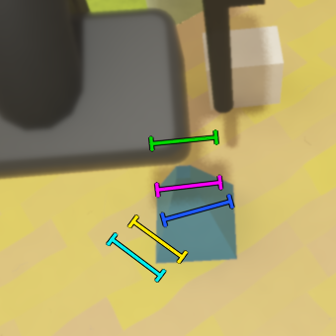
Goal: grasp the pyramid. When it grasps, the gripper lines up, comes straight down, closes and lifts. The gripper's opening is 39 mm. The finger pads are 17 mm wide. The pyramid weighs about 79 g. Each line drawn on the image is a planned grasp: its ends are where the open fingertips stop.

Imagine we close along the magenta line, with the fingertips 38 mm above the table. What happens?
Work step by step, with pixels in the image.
Open fingertips: (157, 189) and (220, 182)
Way in: clear.
The fingers overlap it by 43 mm from their tips.
Width at the pads: 31 mm
Once gripped, the pads press on it about 15° from head-on.
Weight: about 79 g
Center of mass: (192, 210), 9 mm horizontally from the middle of where it's gripped
The pads can hold that.
Answer: It's held firmly, and lifts cleanly.
